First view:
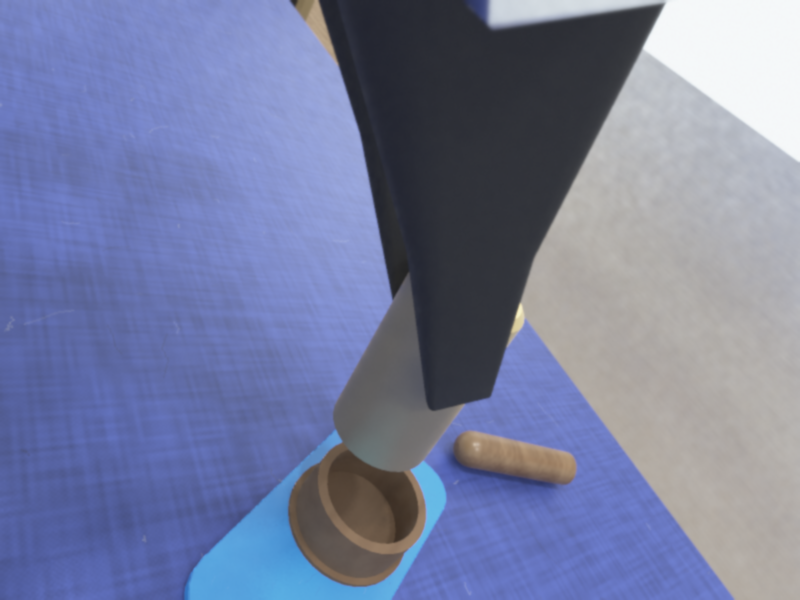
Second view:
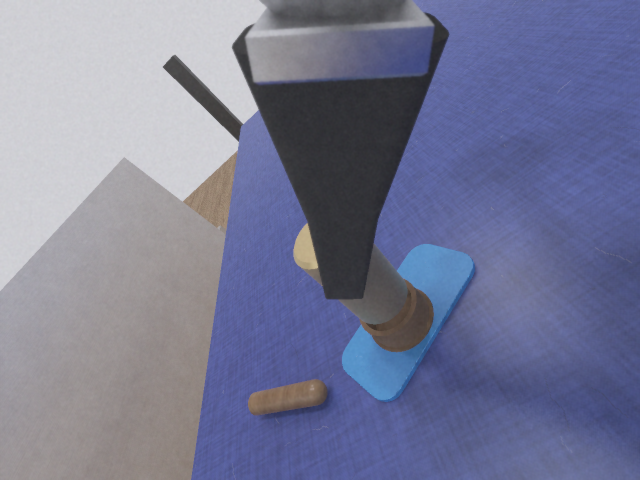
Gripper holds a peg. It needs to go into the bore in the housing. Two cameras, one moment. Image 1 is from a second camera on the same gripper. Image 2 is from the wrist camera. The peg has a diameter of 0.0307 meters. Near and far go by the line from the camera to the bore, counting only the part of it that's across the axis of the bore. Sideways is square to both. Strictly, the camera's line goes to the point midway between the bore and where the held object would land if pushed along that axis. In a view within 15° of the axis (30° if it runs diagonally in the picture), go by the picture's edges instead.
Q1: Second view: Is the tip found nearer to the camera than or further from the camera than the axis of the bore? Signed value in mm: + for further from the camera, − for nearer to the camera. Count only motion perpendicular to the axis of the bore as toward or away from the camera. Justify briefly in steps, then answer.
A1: The second view: tip at (380, 298), bore at (386, 305)
The first view: tip at (379, 431), bore at (374, 492)
Let g be the gap along the axis, d the offset away from the second view's camera, and s the offset downward in the second view
s ≈ -0.8 mm
In the second view it looks 4.3 mm out along the axis: 0.68 g + 0.73 d = 4.3
In the first view it looks -11.1 mm across the axis (right is positive): 0.99 d + 0.14 s = -11.1
Solving: g = 18.2 mm, d = -11.1 mm
Answer: -11.1
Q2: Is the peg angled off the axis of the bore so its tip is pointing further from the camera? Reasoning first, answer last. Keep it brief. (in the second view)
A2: Tip at (380, 298)
10 mm back along its center line: (371, 288)
If it were straight, that would be at (370, 288)
The difference has a component of 1.4 px nearer to the camera
At about 1.4 px/mm, that's 1.4 / 1.4 = 1.0 mm
Its rear end leans asin(1.0 / 10) = 6° that way, so its tip points further from the camera
Answer: Yes
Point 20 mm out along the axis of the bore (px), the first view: (407, 456)
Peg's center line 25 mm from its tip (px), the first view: (416, 373)
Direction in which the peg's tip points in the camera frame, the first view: [-0.43, 0.75, 0.51]
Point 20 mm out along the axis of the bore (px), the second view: (367, 287)
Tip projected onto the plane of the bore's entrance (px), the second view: (398, 314)
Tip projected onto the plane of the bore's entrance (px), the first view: (350, 465)
